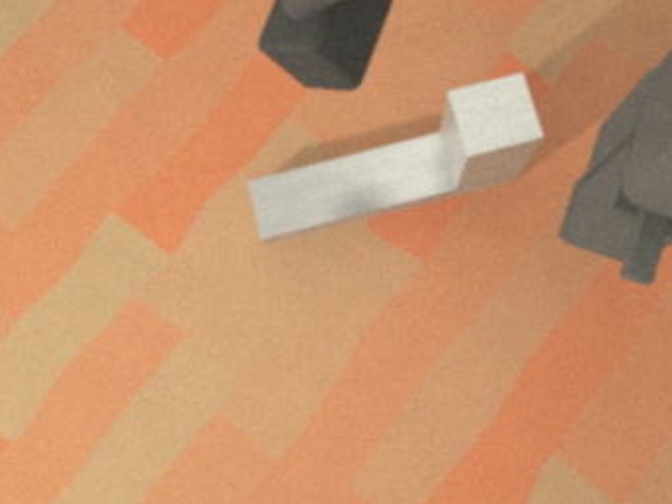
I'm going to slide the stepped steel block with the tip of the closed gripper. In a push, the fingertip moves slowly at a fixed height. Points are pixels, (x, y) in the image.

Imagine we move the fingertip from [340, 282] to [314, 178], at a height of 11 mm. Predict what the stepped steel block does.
It slides, and turns clockwise by about 30° (seen from above).

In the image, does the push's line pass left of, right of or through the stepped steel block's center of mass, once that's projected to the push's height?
Left of it

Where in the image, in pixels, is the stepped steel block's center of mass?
[429, 160]
